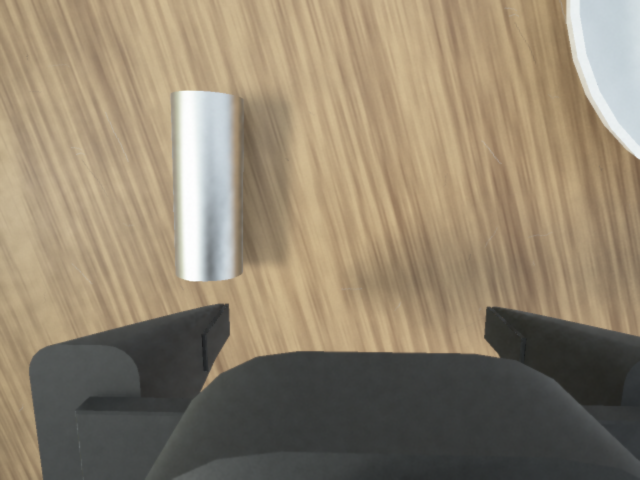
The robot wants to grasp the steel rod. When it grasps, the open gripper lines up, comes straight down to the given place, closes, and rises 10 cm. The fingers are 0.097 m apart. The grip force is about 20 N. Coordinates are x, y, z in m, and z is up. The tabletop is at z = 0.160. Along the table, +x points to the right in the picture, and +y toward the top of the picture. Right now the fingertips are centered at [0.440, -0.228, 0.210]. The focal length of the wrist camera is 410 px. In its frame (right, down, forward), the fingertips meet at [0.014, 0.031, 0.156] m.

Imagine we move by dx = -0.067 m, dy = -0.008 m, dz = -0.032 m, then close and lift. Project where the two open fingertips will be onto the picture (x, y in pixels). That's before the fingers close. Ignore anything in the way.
[106, 308] and [312, 311]

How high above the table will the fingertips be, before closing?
0.017 m

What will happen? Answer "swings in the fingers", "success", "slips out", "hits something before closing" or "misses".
misses
